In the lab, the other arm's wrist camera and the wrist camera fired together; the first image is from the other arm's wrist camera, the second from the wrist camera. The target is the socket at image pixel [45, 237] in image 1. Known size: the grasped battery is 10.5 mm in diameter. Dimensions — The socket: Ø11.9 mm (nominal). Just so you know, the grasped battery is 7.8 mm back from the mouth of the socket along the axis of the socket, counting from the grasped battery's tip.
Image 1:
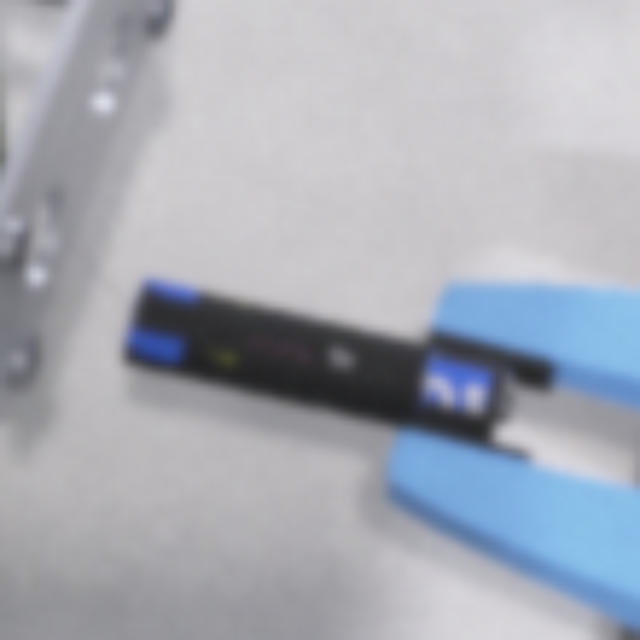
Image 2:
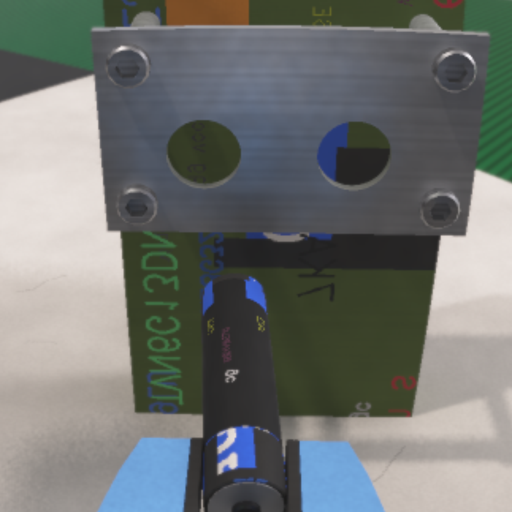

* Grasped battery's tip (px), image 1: (131, 320)
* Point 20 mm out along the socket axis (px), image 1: (222, 284)
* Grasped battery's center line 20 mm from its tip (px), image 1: (299, 359)
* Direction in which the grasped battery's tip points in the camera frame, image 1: [-0.97, -0.23, 0.01]
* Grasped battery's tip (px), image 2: (233, 298)
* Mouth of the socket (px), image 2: (203, 154)
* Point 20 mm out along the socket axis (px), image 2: (196, 212)
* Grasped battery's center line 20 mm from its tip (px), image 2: (238, 379)
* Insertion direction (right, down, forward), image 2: [0.10, -0.54, 0.84]
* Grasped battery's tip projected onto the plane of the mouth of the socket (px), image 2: (234, 273)
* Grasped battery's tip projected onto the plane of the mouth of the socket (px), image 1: (67, 303)

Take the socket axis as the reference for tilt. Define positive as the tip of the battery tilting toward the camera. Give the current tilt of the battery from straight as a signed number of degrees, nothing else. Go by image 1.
4

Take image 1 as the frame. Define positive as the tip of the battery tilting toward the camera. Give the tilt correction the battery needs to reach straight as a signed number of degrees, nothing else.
-4

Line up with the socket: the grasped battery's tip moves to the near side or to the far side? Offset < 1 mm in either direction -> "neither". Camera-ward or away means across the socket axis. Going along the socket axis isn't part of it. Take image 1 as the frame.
Near side

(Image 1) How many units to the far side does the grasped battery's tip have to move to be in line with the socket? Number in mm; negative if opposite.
-21.6

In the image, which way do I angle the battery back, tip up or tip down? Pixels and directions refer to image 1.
Tip up

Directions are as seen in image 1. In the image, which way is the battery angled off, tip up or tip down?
Tip down

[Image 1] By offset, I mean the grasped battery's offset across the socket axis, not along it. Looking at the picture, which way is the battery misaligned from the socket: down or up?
Down

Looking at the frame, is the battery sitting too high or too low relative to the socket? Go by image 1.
Too low

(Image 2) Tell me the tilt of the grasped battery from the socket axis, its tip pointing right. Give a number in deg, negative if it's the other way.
-4

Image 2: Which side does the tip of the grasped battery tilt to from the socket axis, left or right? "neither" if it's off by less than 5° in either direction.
neither
